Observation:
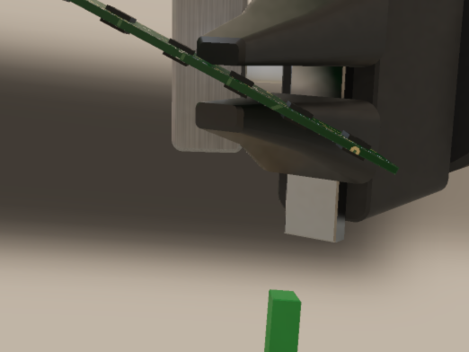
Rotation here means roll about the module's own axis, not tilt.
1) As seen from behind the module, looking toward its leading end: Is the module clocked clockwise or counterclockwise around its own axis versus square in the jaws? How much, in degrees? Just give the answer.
counterclockwise, 26 deg
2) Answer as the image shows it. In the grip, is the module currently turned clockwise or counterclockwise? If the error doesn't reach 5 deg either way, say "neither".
clockwise
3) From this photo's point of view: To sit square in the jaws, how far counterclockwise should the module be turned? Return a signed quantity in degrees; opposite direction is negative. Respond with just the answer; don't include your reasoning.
+26
